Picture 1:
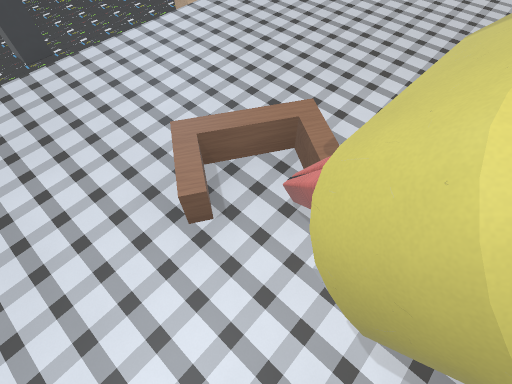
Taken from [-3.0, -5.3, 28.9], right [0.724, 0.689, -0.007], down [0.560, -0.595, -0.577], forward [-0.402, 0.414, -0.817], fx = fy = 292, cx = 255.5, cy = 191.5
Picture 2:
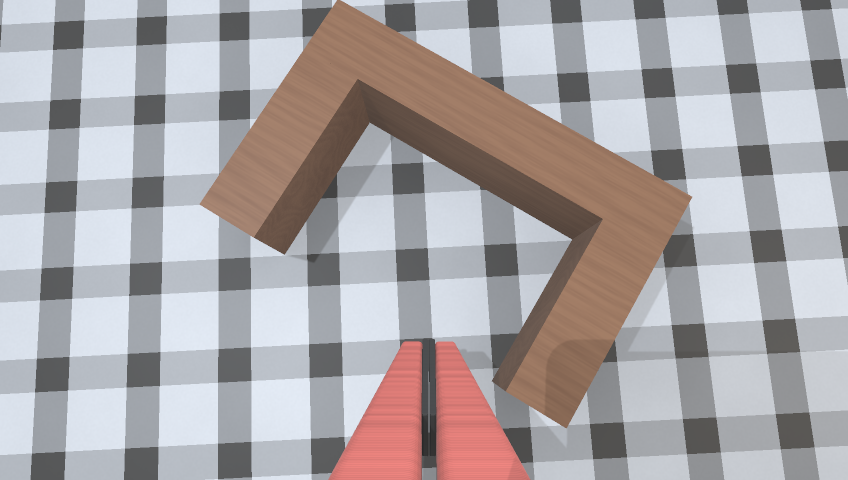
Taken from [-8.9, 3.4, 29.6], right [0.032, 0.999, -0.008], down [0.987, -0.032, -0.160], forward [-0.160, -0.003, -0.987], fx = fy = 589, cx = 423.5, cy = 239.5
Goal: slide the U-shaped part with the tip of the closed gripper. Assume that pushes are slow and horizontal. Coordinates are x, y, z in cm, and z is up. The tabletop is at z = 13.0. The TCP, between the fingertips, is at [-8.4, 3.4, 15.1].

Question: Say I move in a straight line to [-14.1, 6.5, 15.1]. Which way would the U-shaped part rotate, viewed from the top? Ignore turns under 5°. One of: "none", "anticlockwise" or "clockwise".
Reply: anticlockwise

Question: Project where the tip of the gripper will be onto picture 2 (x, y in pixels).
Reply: [539, 126]

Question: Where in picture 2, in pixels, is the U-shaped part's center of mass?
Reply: [459, 187]

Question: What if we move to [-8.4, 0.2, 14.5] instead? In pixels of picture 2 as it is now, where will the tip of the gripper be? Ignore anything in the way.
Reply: [302, 362]

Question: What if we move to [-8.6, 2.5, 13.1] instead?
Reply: [396, 347]

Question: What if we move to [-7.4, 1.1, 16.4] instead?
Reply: [324, 410]
